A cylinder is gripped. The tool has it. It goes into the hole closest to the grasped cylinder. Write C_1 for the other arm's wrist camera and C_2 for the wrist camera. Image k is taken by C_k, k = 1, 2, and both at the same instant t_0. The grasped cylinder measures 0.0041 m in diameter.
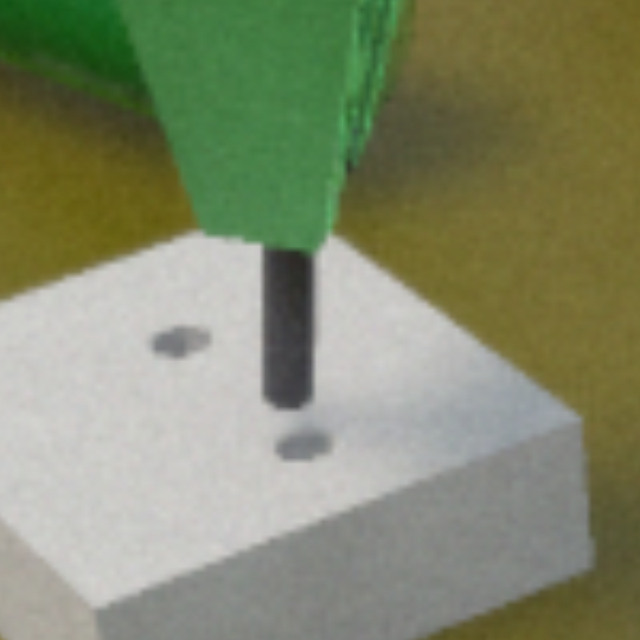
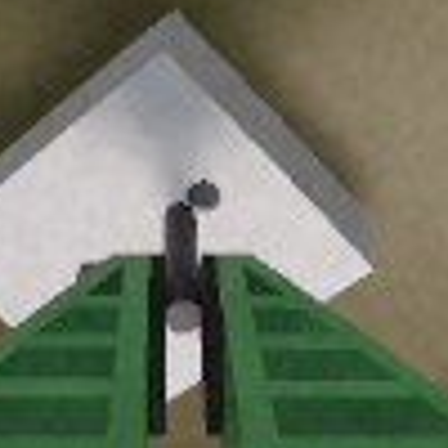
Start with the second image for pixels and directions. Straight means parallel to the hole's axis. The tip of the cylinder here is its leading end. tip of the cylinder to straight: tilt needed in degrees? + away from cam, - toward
-10°
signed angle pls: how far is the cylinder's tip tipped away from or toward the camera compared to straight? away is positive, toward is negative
+10°
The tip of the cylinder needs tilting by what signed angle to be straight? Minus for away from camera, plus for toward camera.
+10°
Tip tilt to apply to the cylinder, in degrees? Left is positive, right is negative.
-5°
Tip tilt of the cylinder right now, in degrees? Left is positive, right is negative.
+5°
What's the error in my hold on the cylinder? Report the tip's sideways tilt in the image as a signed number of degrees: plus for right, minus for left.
-5°
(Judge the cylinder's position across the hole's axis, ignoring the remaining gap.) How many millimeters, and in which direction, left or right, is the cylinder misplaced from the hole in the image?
3 mm, left
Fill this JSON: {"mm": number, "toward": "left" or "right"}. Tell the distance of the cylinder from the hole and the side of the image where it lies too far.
{"mm": 3, "toward": "left"}
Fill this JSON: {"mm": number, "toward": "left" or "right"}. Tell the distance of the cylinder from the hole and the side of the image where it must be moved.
{"mm": 3, "toward": "right"}
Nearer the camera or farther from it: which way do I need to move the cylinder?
Nearer the camera.
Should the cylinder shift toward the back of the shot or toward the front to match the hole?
Toward the front
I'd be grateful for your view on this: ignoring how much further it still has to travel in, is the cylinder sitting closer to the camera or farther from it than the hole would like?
farther
